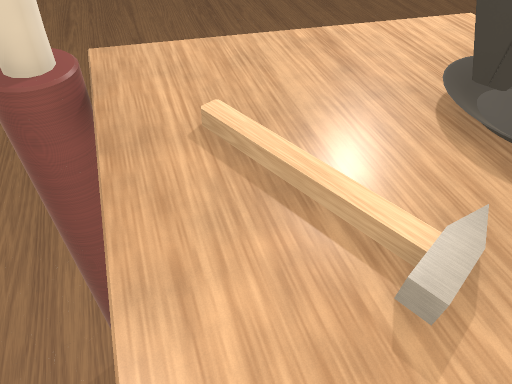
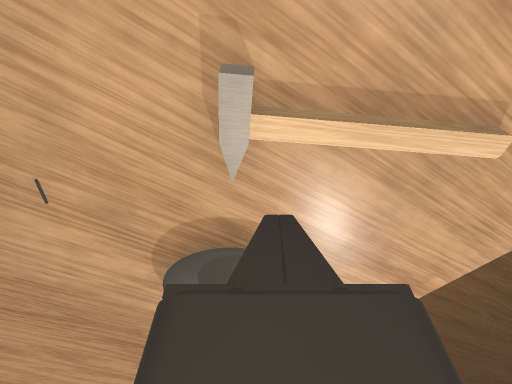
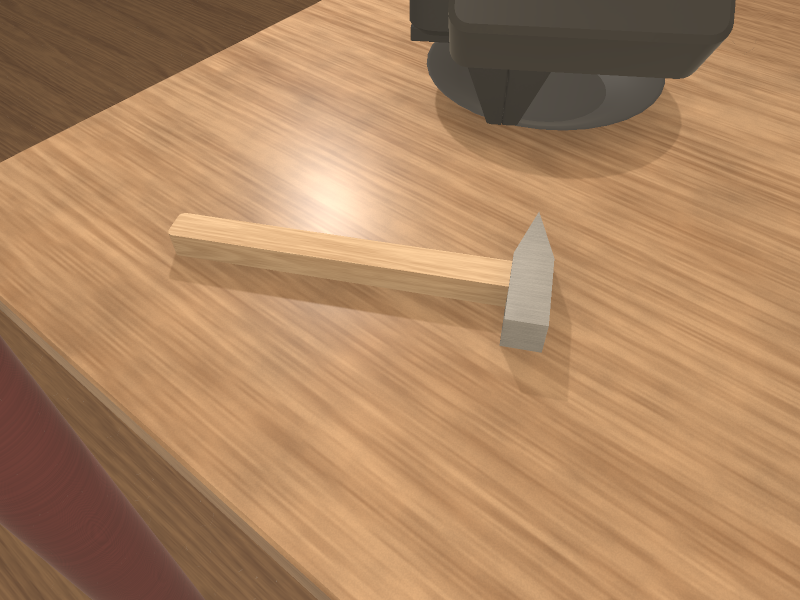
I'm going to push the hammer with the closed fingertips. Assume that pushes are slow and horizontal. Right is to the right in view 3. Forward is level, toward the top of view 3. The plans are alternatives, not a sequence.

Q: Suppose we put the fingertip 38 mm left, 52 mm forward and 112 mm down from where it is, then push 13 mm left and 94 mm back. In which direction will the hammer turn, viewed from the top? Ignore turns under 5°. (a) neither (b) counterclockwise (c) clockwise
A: b

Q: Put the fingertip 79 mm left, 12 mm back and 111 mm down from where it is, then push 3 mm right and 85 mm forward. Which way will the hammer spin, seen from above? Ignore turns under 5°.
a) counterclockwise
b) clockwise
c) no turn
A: b

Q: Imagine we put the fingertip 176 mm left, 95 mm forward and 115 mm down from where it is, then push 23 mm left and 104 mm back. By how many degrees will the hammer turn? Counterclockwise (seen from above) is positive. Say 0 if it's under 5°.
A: 18

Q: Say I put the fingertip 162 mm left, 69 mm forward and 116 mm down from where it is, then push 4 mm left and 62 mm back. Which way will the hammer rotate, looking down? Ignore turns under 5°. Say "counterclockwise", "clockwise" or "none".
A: counterclockwise

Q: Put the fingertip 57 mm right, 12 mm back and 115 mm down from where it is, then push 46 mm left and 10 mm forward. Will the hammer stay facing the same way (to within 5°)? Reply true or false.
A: true

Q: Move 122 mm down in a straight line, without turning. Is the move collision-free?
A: No

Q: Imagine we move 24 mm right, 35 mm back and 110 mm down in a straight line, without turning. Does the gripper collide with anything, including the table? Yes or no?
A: Yes

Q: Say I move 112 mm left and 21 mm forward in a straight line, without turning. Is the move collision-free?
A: Yes.

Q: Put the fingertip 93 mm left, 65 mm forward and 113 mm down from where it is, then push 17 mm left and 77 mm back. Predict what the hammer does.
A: It slides, and turns counterclockwise by about 25° (seen from above).

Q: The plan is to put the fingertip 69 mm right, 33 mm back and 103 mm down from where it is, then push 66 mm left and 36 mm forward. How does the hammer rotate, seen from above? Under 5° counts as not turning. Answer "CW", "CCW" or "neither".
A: neither

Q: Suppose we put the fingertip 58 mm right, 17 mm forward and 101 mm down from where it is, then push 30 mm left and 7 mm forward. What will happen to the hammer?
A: It slides, and turns counterclockwise by about 20° (seen from above).
